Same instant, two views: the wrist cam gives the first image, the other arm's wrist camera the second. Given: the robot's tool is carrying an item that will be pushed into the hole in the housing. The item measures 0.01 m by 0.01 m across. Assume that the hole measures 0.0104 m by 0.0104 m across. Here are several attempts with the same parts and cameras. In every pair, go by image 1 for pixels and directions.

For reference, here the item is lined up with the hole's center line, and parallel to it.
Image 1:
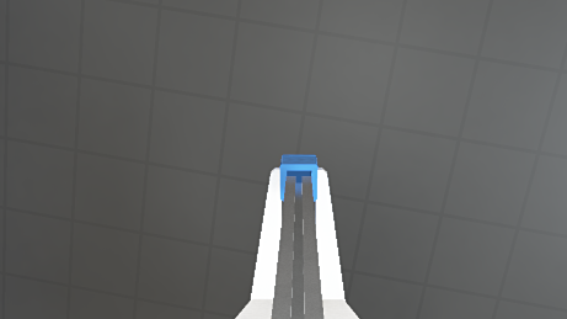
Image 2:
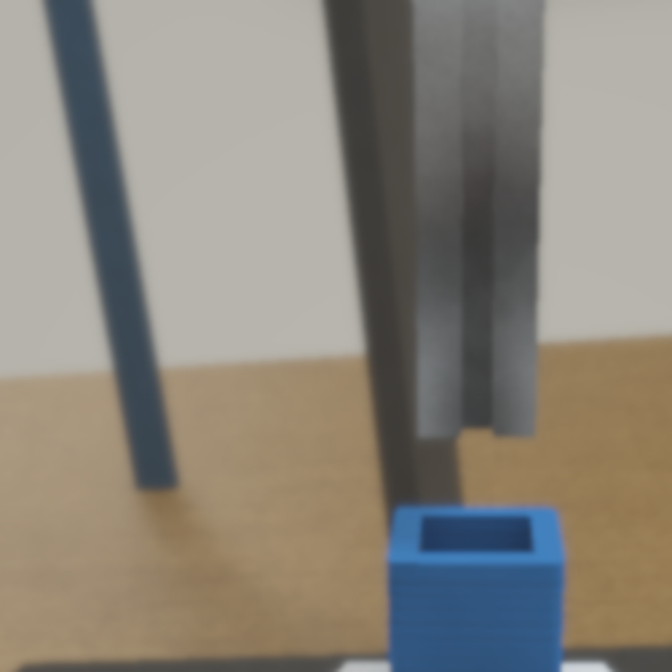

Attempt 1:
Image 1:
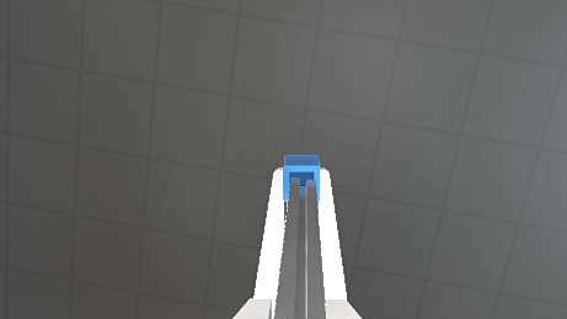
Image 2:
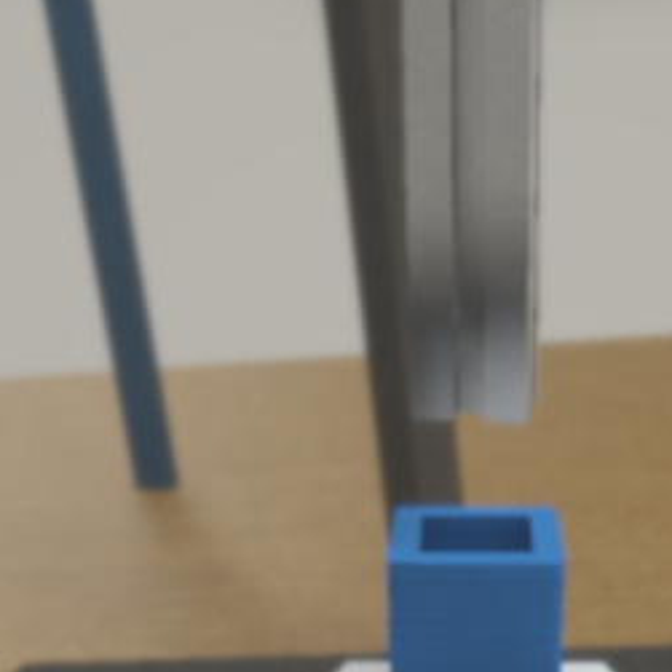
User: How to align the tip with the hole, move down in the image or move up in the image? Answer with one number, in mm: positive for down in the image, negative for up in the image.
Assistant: -0.1
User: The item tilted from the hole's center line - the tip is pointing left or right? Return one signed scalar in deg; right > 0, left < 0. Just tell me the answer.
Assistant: 1
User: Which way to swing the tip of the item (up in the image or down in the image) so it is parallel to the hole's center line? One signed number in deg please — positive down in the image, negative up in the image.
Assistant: -2
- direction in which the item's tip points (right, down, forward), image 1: [0.02, -0.29, 0.96]

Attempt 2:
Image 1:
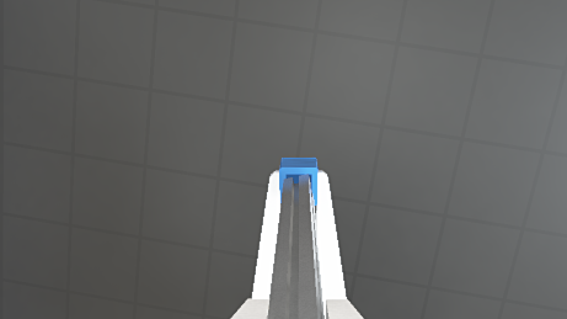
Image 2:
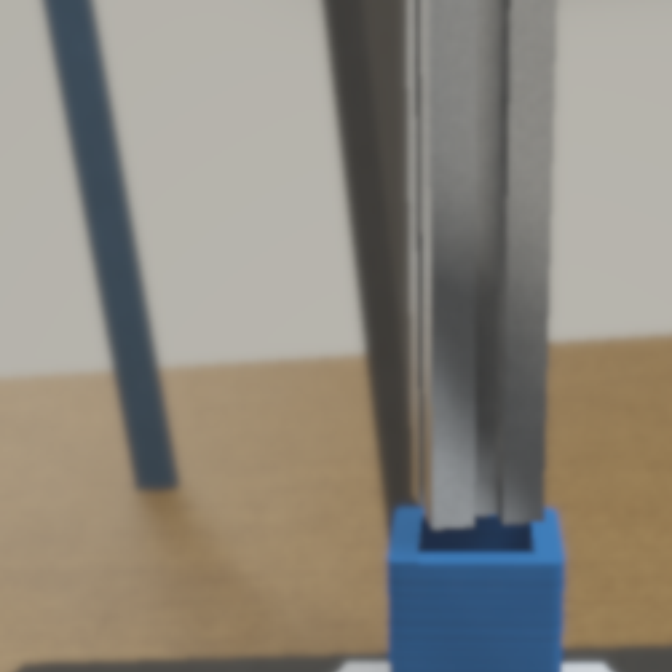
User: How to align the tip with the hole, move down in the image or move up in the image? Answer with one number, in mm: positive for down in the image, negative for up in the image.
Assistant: -0.1
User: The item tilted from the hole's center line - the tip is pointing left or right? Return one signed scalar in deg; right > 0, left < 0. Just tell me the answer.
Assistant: 0
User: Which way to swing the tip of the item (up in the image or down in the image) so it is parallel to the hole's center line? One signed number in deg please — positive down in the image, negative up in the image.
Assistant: 0
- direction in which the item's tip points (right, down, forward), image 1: [0.01, -0.30, 0.95]

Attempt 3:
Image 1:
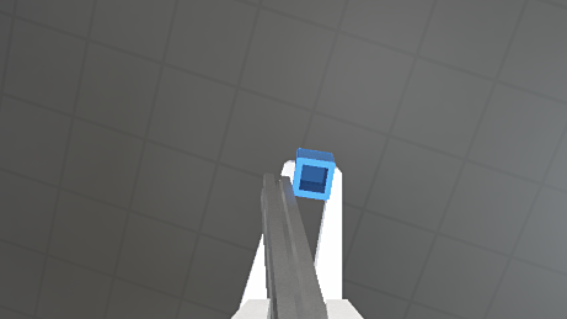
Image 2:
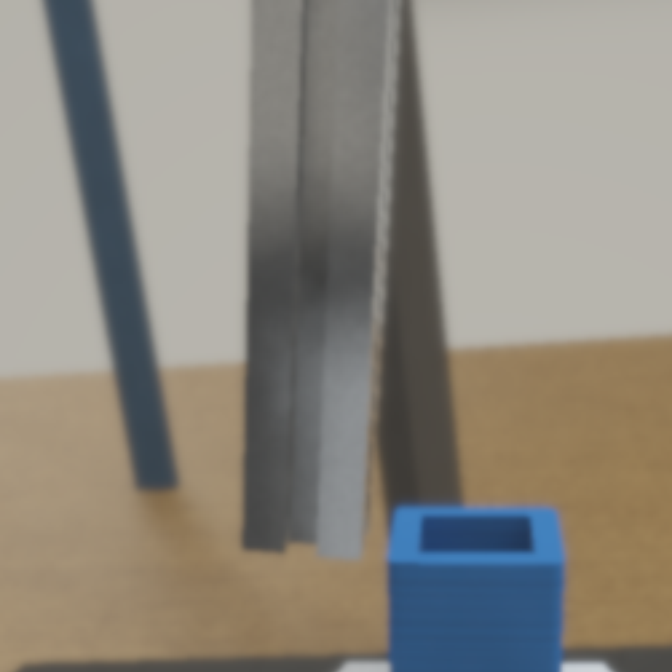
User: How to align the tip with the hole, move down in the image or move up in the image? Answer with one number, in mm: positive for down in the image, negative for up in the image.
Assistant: -2.8
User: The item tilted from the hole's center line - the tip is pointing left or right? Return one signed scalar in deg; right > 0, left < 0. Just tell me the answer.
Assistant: -4
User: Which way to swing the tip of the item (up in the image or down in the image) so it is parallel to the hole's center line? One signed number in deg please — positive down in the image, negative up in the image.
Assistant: 1
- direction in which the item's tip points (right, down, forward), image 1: [-0.07, -0.30, 0.95]

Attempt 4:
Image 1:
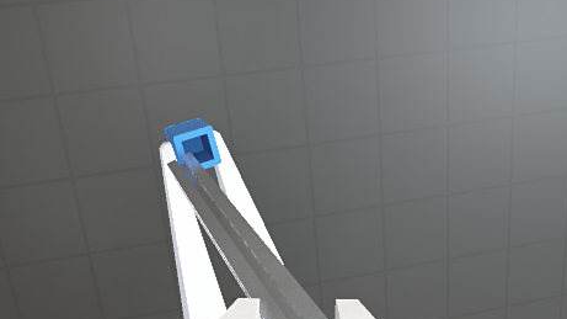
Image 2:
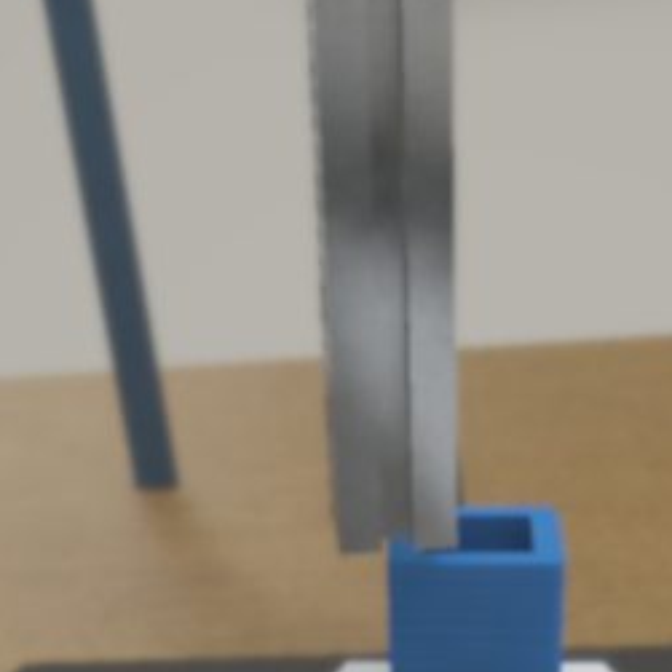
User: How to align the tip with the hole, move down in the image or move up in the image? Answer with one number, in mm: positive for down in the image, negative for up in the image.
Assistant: -6.4
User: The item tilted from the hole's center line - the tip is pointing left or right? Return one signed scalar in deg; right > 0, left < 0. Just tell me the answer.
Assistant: 0
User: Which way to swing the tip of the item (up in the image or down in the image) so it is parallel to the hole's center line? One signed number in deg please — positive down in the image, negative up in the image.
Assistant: 3
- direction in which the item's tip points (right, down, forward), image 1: [-0.34, -0.35, 0.87]
